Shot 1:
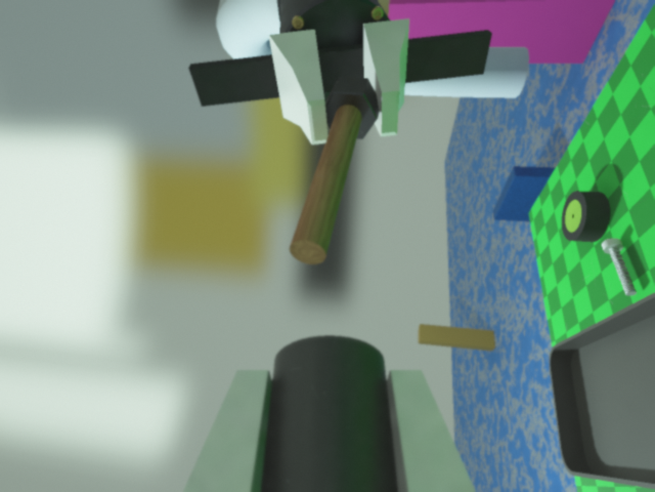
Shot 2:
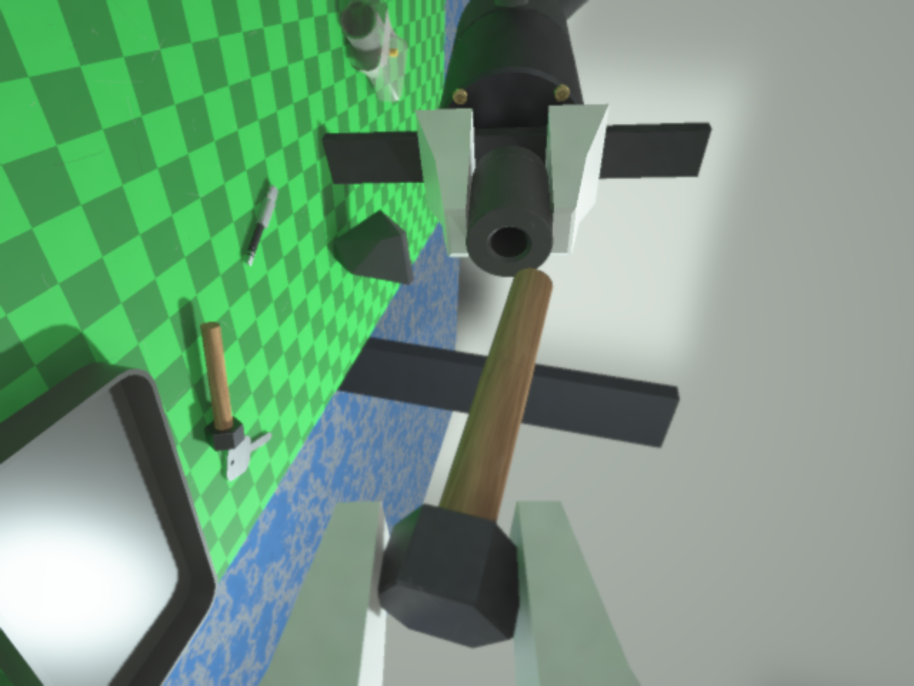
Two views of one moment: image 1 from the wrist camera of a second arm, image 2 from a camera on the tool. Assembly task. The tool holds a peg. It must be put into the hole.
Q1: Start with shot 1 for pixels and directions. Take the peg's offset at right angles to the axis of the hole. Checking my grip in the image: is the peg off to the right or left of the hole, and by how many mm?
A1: Left, 6 mm

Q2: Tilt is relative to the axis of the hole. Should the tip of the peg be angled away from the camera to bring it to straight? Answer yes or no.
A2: no

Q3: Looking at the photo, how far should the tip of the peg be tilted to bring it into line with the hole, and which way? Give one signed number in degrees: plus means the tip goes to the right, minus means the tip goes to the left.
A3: 11°

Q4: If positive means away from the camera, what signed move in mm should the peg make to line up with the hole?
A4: +8 mm

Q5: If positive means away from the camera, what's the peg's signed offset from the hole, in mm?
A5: -8 mm
